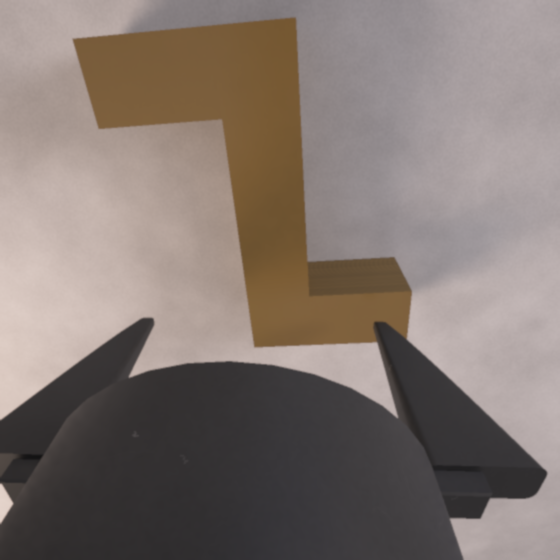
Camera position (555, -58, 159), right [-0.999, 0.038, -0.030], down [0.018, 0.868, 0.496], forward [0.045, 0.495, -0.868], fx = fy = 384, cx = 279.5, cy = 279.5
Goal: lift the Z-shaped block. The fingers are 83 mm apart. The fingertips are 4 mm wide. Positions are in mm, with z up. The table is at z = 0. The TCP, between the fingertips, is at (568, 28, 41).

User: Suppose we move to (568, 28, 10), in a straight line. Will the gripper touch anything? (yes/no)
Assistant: yes

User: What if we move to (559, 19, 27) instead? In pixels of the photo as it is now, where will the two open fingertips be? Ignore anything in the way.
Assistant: (182, 282) and (391, 285)

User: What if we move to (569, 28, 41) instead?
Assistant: (151, 321) and (370, 325)

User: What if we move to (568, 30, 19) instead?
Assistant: (171, 294) and (363, 297)
